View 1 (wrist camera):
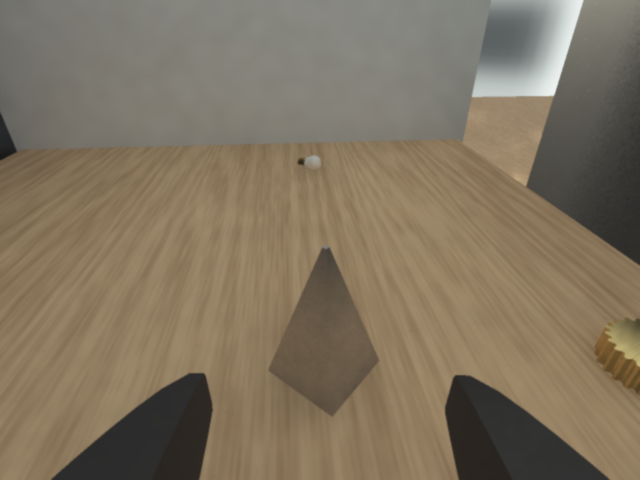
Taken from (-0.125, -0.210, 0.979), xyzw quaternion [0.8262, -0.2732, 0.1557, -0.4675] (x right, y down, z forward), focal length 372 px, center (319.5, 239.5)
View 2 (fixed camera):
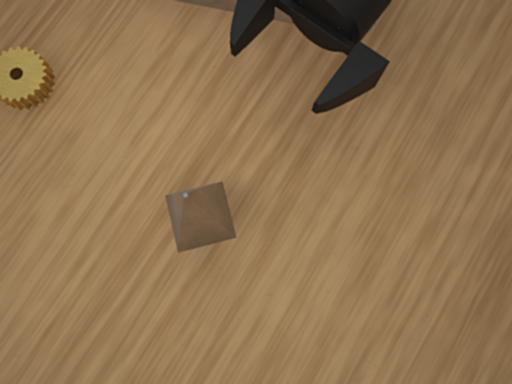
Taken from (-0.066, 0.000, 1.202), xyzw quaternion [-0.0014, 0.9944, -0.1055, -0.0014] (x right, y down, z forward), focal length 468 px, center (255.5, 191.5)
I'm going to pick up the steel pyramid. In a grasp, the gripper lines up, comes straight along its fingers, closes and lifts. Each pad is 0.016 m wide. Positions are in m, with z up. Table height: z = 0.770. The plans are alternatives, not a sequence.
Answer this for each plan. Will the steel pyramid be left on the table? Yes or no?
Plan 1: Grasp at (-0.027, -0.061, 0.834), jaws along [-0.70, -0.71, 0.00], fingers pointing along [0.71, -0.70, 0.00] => Yes
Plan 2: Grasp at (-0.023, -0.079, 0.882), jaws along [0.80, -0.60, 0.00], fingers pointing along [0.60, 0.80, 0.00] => Yes
